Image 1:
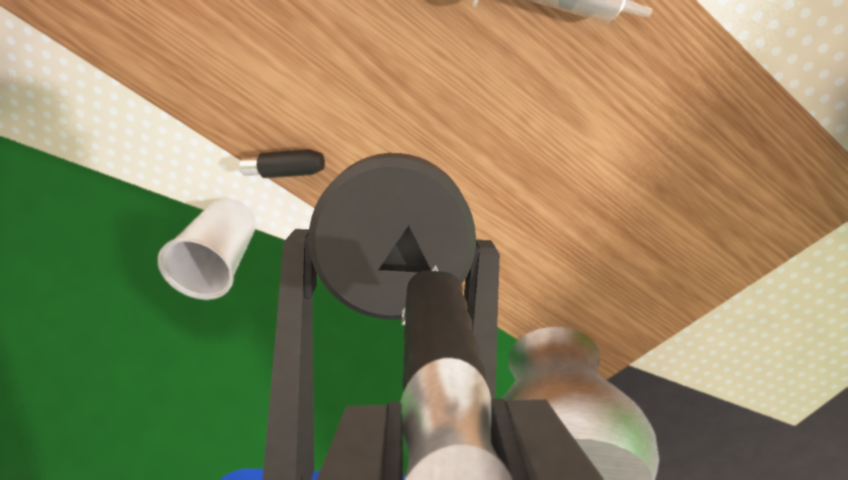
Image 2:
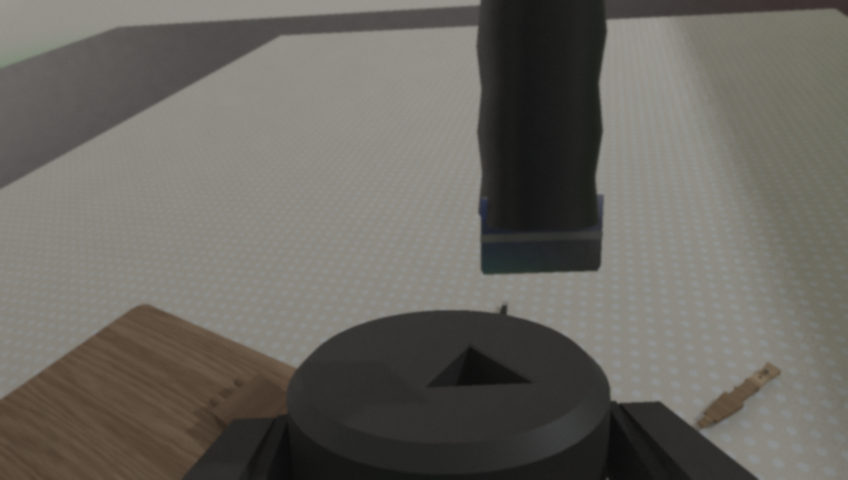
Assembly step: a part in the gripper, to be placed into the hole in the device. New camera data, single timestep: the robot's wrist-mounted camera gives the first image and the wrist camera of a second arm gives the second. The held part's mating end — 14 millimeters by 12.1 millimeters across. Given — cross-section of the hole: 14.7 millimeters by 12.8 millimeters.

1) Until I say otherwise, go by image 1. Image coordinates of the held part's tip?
(432, 296)
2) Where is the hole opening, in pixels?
(406, 257)
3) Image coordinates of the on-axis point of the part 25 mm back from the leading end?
(437, 339)
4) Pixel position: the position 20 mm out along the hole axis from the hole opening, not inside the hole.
(405, 280)
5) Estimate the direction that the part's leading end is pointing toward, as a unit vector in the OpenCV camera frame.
[-0.02, -0.25, 0.97]
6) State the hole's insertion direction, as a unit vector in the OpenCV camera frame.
[-0.02, -0.25, 0.97]
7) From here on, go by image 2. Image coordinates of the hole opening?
(475, 369)
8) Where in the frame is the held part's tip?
(533, 264)
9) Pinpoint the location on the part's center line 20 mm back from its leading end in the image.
(536, 97)
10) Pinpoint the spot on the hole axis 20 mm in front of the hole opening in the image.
(474, 228)
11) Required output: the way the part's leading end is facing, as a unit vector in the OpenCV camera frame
[0.03, 0.97, 0.22]
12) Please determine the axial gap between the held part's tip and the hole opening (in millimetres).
16.2 mm
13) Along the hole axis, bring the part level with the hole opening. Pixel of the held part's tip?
(532, 383)
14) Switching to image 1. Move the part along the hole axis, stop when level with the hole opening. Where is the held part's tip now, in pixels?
(430, 275)
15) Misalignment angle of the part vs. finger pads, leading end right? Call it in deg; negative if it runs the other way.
0
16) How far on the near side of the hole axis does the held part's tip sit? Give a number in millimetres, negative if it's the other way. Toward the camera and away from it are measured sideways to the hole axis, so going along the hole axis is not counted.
-5.5
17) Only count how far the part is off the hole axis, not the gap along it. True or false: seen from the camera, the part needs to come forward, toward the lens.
True
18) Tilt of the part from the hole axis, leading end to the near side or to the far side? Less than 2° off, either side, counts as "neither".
neither
